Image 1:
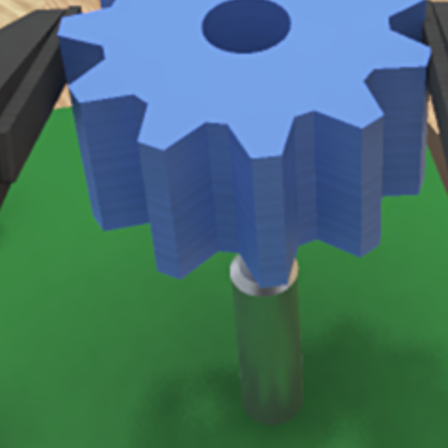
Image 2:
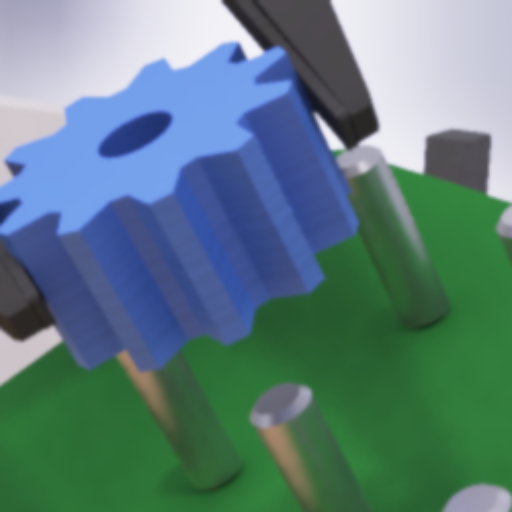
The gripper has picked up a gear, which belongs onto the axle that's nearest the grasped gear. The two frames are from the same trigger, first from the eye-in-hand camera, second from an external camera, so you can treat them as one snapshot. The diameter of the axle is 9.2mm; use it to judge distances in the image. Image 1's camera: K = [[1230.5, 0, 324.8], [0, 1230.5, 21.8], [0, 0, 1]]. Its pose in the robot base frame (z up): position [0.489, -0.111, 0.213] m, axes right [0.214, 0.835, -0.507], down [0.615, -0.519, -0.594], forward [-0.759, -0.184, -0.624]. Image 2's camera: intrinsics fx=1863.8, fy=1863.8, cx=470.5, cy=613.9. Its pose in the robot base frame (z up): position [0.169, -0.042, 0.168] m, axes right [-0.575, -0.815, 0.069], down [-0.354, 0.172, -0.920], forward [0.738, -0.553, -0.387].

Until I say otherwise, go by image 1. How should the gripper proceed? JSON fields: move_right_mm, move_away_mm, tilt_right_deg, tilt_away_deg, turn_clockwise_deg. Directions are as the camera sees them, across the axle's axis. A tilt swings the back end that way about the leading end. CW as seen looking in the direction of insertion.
{"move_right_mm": 0.2, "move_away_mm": 0.1, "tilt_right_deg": 0, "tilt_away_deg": 0, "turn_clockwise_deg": 0}
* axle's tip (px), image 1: (263, 263)
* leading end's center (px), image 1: (254, 151)
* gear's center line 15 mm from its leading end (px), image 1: (248, 59)
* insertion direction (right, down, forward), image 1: [0.01, 0.78, 0.63]
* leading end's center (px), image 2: (208, 269)
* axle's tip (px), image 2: (277, 398)
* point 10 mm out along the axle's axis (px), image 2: (245, 340)
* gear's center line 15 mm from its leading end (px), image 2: (155, 171)
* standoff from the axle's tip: 21.3 mm
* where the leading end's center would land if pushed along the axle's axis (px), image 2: (277, 398)
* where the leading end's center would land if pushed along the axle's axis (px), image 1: (262, 264)
